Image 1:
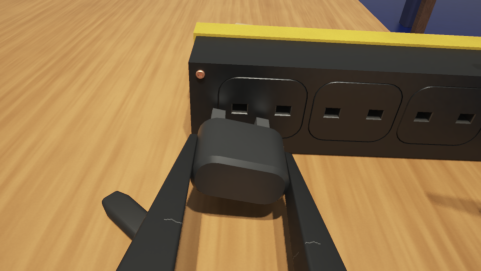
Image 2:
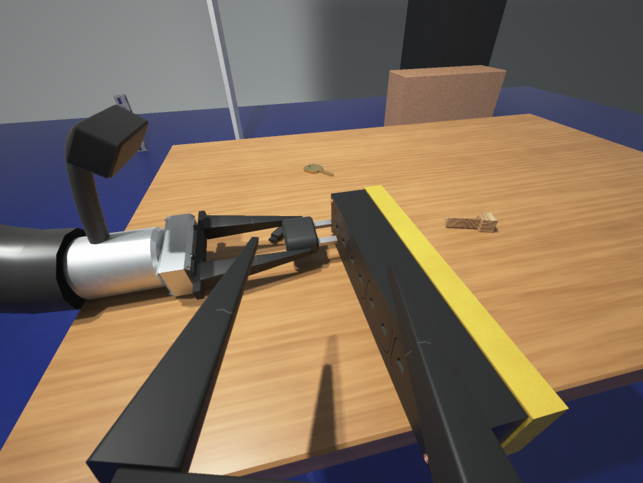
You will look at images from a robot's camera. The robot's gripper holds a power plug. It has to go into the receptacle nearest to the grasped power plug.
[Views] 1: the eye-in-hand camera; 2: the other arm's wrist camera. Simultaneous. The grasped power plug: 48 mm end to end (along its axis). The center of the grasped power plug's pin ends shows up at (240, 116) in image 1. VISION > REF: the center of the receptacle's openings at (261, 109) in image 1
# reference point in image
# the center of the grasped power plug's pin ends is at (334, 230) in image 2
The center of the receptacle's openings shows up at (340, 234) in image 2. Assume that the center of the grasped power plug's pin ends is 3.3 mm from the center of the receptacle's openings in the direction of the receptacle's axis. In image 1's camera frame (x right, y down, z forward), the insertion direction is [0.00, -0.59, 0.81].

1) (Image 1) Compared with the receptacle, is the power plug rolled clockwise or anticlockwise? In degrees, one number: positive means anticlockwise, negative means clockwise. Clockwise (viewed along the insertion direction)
-11
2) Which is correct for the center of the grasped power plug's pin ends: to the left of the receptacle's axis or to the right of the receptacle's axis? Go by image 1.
Left
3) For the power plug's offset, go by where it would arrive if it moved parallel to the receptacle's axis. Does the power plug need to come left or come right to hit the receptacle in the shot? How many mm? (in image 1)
Right, 10.8 mm
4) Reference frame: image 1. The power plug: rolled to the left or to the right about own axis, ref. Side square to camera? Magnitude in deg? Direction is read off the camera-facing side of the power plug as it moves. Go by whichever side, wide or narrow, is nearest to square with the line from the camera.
14 degrees right
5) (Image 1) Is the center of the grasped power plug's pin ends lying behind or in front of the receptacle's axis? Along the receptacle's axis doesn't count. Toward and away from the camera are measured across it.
Behind
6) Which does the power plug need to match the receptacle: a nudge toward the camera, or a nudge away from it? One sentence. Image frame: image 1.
It needs a nudge toward the camera.
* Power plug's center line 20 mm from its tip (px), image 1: (240, 141)
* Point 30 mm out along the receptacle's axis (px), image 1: (265, 146)
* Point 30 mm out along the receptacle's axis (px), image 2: (308, 239)
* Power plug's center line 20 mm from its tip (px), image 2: (313, 234)
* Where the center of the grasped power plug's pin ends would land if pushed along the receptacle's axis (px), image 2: (337, 230)
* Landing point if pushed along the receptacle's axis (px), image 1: (240, 113)
